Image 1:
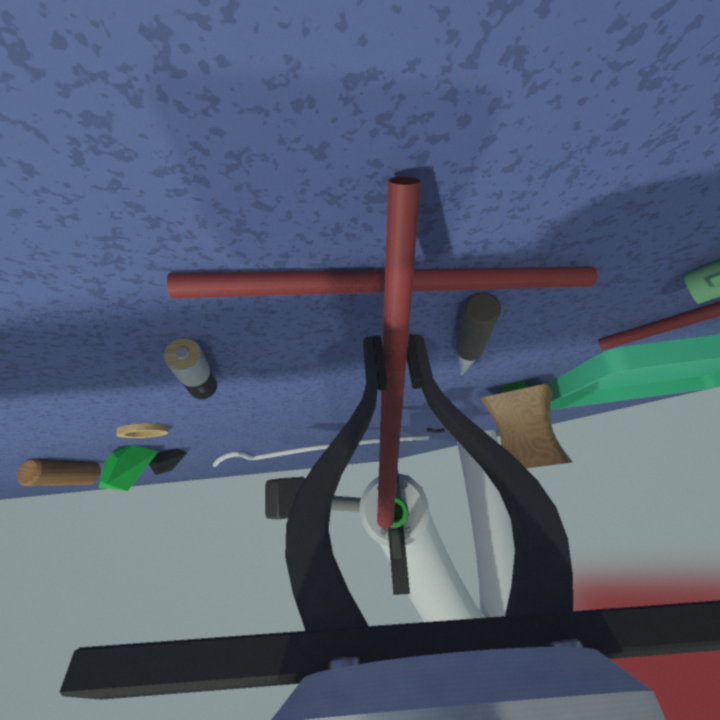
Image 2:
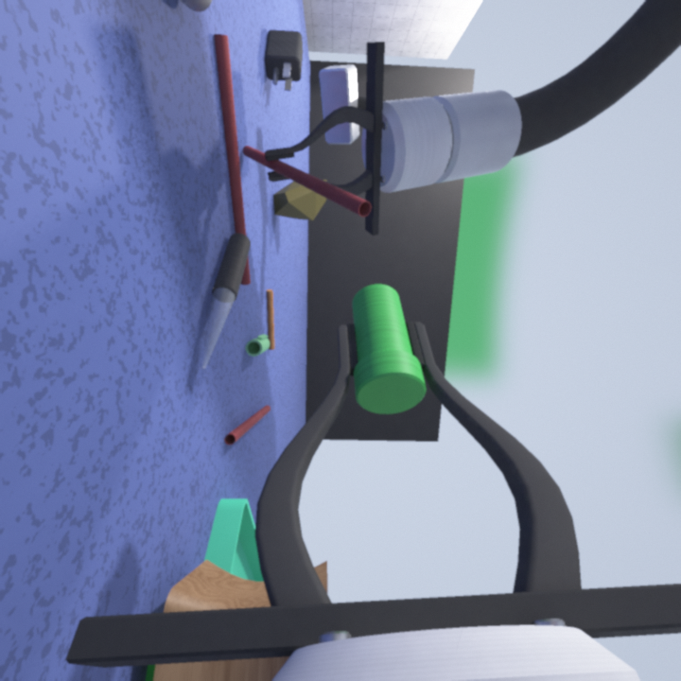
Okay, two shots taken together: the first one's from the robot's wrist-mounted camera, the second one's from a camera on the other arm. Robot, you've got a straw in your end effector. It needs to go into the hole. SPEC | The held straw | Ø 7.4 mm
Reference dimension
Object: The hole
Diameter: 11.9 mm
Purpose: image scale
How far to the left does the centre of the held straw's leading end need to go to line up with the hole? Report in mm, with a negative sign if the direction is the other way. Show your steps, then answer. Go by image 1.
Tip at (385, 520), hole at (393, 512)
Gap along the axis ≈ 63.2 mm
Pushed straight in, it lands at (388, 515)
Its miss has a component of 5.4 px to the left
Scale that way ≈ 1.65 px/mm
Offset = 5.4 / 1.65 = 3.3 mm
Answer: -3.3

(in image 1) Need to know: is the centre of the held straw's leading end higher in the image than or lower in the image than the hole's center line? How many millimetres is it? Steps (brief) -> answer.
Tip at (385, 520), hole at (393, 512)
Gap along the axis ≈ 63.2 mm
Pushed straight in, it lands at (388, 515)
Its miss has a component of 3.1 px toward the bottom of the picture
Scale that way ≈ 1.79 px/mm
Offset = 3.1 / 1.79 = 1.7 mm
Answer: 1.7 mm lower

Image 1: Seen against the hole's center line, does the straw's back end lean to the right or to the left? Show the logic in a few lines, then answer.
Tip at (385, 520)
50 mm back along its center line: (389, 451)
If it were straight, that would be at (380, 528)
The difference has a component of 9.4 px to the right
At about 2.82 px/mm, that's 9.4 / 2.82 = 3.3 mm
Its back end leans asin(3.3 / 50) = 4° that way, so its tip points to the left
Answer: Right

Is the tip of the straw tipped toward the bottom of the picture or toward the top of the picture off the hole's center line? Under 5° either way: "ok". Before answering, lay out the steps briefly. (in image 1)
Tip at (385, 520)
50 mm back along its center line: (389, 451)
If it were straight, that would be at (380, 528)
The difference has a component of 77.9 px toward the top of the picture
At about 2.99 px/mm, that's 77.9 / 2.99 = 26.1 mm
Its back end leans asin(26.1 / 50) = 31° that way, so its tip points toward the bottom of the picture
Answer: Down
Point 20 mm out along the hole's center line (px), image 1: (393, 513)
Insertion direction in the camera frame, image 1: [0.08, 0.36, 0.93]
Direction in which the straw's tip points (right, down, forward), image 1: [0.01, 0.79, 0.61]
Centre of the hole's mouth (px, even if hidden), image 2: (375, 302)
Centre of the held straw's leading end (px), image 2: (364, 209)
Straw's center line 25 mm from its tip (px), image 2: (336, 195)
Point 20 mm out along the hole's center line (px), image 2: (370, 269)
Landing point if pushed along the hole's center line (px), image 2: (380, 294)

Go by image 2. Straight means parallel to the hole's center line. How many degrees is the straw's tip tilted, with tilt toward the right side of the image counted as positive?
32°

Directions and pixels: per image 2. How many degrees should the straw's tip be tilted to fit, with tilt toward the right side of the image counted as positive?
-32°
